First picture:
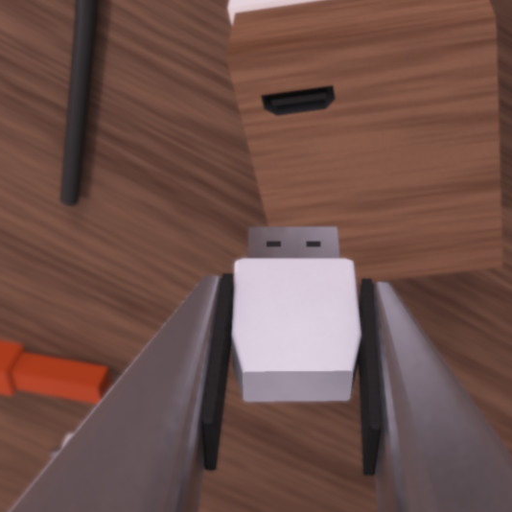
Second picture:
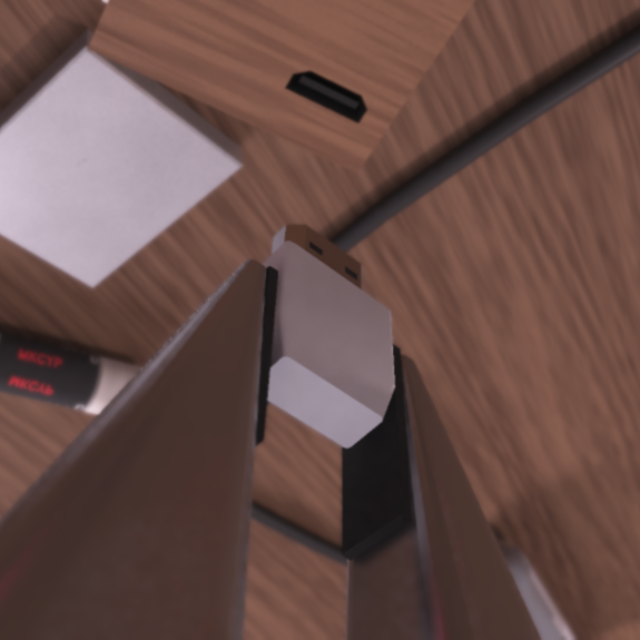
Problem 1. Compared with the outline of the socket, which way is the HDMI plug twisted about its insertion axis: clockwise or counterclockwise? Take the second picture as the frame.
It's twisted clockwise.
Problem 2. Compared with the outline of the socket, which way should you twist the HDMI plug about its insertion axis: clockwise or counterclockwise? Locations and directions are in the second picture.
Twist it counterclockwise.
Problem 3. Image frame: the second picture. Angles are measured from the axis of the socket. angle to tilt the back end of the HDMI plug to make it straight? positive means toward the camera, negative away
-4°
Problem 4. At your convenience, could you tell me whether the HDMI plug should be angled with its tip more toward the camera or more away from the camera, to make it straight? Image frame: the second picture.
Toward
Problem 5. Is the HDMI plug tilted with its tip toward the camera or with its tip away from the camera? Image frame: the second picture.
It's tilted 4° with its tip away from the camera.
